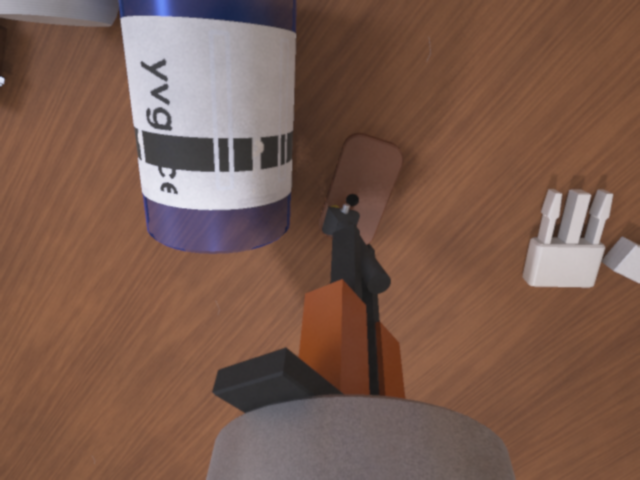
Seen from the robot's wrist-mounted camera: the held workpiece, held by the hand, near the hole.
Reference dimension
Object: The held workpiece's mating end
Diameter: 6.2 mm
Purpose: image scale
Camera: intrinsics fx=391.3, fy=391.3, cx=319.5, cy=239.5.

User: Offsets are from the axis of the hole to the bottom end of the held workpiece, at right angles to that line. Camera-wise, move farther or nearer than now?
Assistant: Nearer
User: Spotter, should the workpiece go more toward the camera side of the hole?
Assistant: Yes
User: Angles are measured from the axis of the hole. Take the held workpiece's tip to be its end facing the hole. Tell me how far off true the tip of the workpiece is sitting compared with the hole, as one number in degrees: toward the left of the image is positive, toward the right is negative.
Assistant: 17°
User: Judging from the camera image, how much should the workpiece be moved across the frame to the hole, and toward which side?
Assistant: 9 mm toward the right
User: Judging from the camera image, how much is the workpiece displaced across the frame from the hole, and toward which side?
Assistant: 9 mm toward the left
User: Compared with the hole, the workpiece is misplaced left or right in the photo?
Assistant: Left
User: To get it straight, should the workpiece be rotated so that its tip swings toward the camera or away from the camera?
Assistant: Away from the camera
